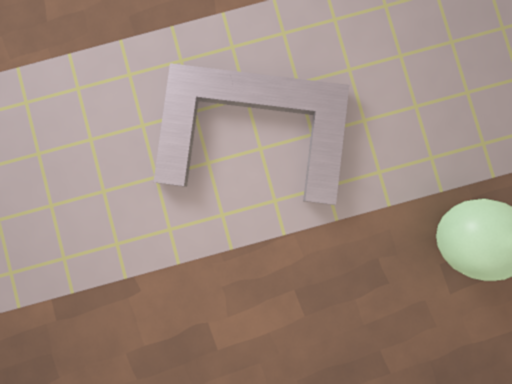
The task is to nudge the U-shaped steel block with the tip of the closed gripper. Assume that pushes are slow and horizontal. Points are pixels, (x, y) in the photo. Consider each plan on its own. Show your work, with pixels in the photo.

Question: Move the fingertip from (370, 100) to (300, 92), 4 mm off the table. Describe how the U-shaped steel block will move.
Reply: Center of mass: (253, 120)
Looking along the push, its line passes 29 mm right of the center of mass.
Pushing on the right turns it counterclockwise.
Answer: It slides, and turns counterclockwise by about 10° (seen from above).

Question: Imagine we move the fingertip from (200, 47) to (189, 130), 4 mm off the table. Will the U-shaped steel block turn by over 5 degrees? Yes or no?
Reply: Center of mass: (253, 120)
Looking along the push, its line passes 53 mm right of the center of mass.
Pushing on the right turns it counterclockwise.
Answer: Yes

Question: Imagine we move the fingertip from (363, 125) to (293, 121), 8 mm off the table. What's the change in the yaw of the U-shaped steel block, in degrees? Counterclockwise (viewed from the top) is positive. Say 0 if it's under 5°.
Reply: Center of mass: (253, 120)
The line of the push goes through the center of mass.
That leaves almost no lever to turn it.
Answer: 0

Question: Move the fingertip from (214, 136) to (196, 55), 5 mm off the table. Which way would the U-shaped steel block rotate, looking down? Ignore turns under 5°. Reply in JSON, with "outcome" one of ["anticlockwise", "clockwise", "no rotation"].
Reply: Center of mass: (253, 120)
Looking along the push, its line passes 35 mm left of the center of mass.
Pushing on the left turns it clockwise.
Answer: {"outcome": "clockwise"}

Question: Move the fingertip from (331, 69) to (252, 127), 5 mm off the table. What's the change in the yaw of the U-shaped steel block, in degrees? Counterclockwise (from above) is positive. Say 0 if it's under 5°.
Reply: Center of mass: (253, 120)
Looking along the push, its line passes 4 mm left of the center of mass.
The fingertip meets that side 47° from head-on, so it slides along it, and the force ends up left of the center of mass.
That turns it clockwise.
Answer: -14

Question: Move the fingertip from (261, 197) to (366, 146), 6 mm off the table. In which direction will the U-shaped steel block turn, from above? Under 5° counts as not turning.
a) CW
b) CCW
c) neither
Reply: Center of mass: (253, 120)
Looking along the push, its line passes 61 mm right of the center of mass.
Pushing on the right turns it counterclockwise.
Answer: b

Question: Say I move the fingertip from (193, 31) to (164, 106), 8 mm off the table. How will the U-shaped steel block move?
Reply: Center of mass: (253, 120)
Looking along the push, its line passes 74 mm right of the center of mass.
Pushing on the right turns it counterclockwise.
Answer: It slides, and turns counterclockwise by about 20° (seen from above).

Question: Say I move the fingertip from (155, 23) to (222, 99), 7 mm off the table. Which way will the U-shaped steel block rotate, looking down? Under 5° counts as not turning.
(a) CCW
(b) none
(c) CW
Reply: Center of mass: (253, 120)
Looking along the push, its line passes 9 mm right of the center of mass.
Pushing on the right turns it counterclockwise.
Answer: a
